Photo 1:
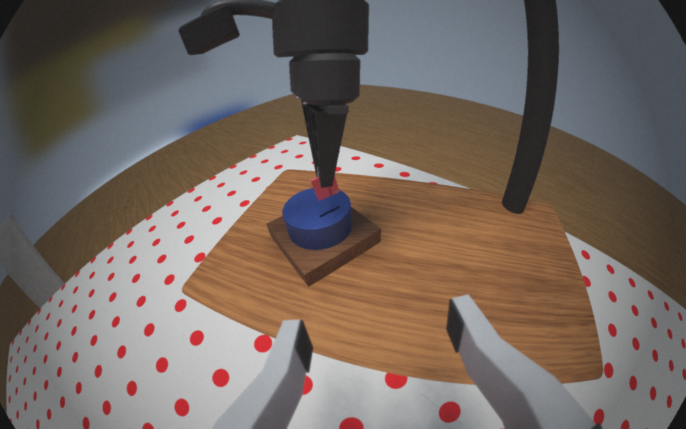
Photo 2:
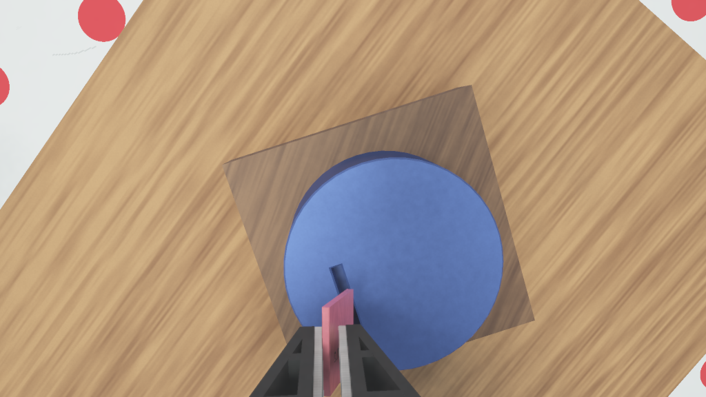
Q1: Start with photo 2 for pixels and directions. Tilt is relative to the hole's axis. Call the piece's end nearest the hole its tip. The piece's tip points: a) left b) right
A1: b
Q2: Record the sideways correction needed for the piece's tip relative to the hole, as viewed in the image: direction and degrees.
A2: Left, 13°
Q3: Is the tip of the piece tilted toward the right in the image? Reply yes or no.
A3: yes
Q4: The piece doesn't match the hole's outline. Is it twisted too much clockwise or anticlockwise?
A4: clockwise
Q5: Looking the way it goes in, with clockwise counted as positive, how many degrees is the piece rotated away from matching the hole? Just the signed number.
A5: +16
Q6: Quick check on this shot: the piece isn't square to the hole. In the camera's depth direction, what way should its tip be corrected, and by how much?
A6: Toward the camera, 12°
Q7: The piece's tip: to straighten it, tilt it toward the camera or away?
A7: Toward, by 12°.
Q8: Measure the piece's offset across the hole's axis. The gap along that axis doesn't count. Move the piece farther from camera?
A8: No
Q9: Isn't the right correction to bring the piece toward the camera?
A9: Yes
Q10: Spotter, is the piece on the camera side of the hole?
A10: No
